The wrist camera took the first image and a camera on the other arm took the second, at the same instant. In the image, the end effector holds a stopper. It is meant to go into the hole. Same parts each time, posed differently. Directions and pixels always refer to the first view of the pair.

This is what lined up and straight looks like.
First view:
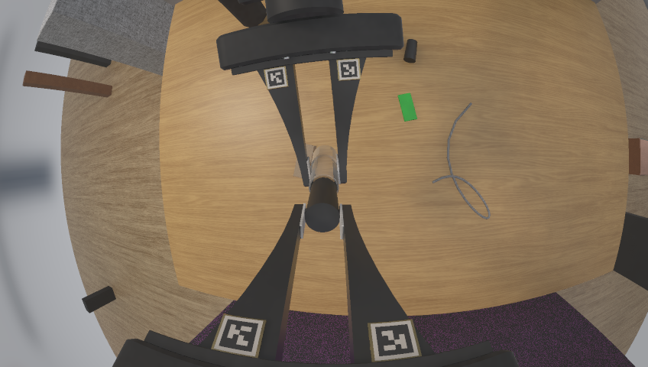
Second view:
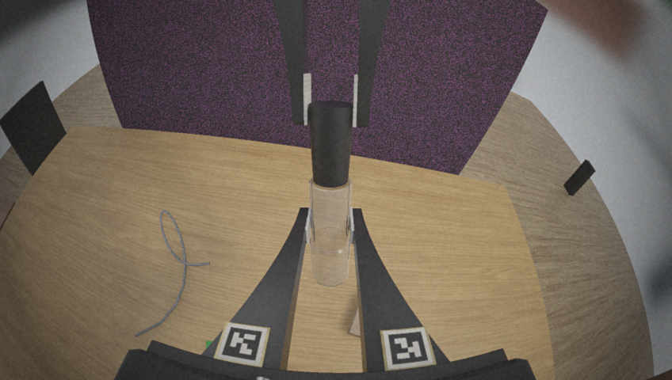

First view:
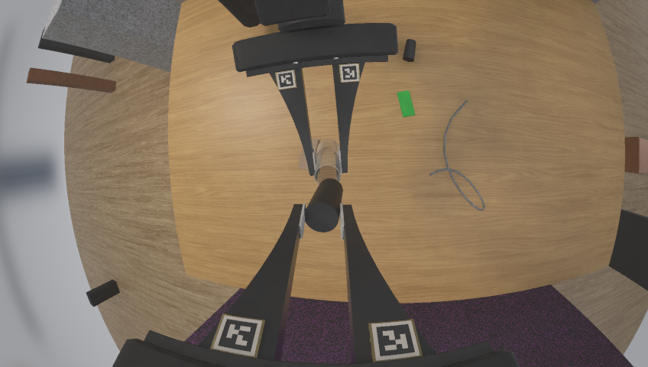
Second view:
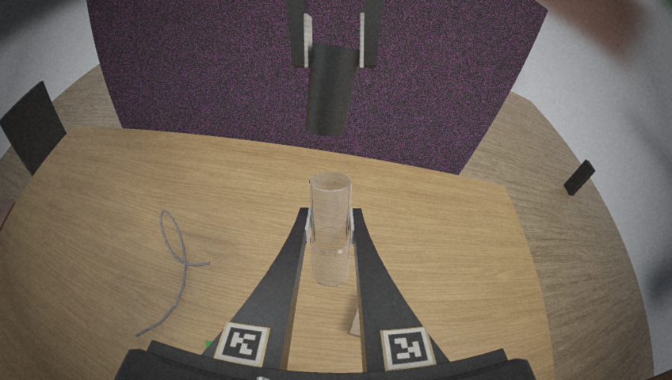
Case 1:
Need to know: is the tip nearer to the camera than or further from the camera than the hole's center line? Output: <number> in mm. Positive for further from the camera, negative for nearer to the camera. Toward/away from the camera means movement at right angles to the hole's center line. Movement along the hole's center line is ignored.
-2.5

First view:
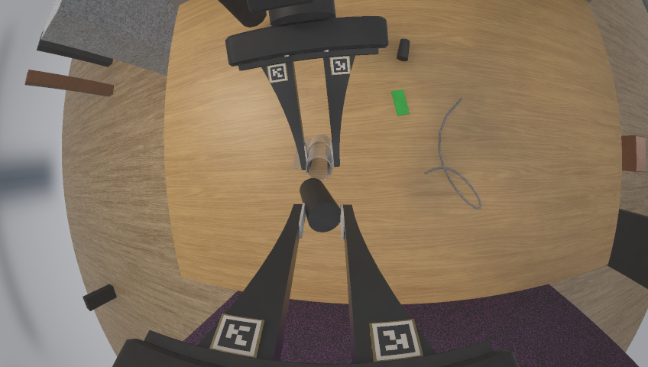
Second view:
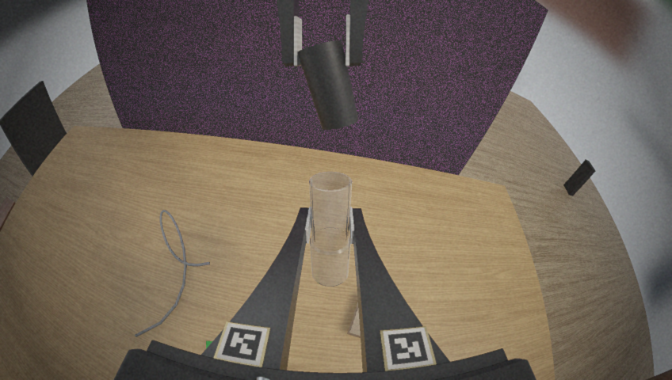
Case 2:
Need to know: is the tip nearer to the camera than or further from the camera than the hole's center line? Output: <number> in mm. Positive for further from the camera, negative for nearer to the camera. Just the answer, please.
5.1
